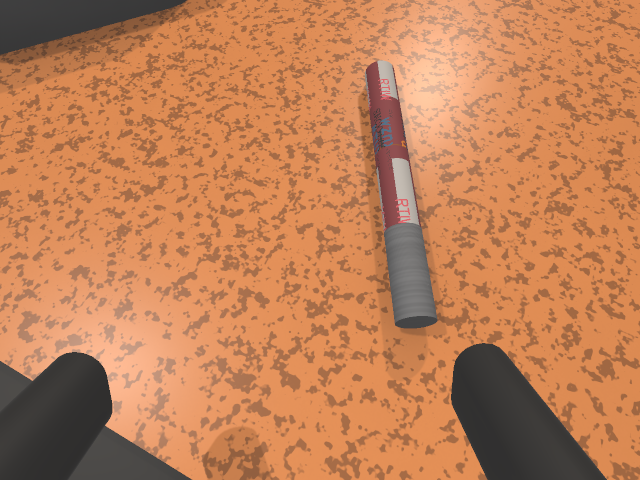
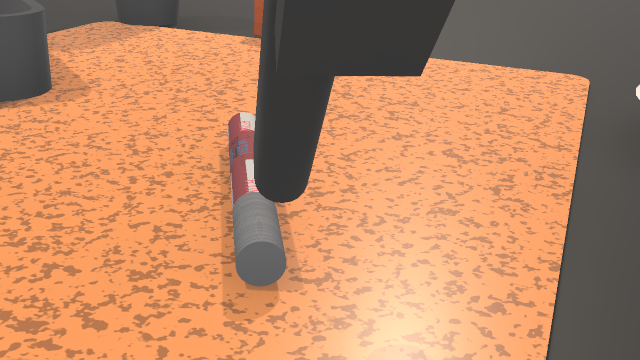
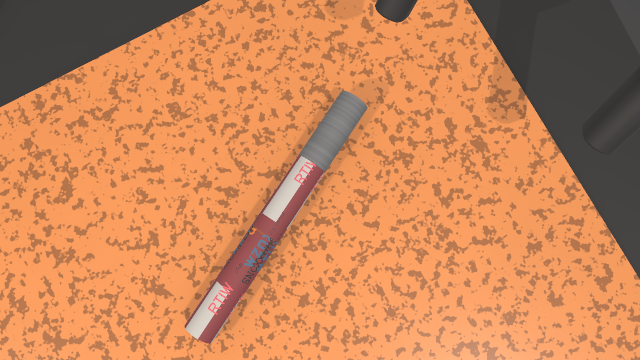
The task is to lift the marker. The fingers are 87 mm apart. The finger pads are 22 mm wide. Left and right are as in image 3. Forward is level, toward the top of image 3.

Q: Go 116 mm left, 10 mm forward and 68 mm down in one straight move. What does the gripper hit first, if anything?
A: The table
